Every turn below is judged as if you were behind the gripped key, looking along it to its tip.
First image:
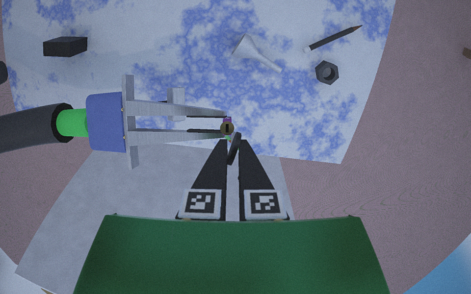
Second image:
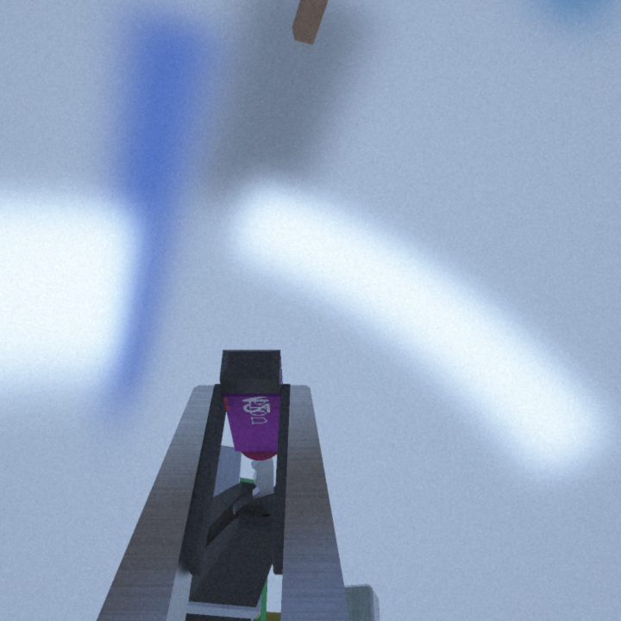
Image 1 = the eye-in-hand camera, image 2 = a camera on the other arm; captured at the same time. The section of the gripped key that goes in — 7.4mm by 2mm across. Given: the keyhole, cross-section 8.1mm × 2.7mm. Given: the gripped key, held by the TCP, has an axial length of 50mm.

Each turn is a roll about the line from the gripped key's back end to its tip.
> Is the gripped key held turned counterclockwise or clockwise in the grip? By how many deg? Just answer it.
clockwise, 19 degrees

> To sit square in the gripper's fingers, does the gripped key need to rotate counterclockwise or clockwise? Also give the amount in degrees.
counterclockwise, 19 degrees

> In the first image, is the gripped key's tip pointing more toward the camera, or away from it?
away
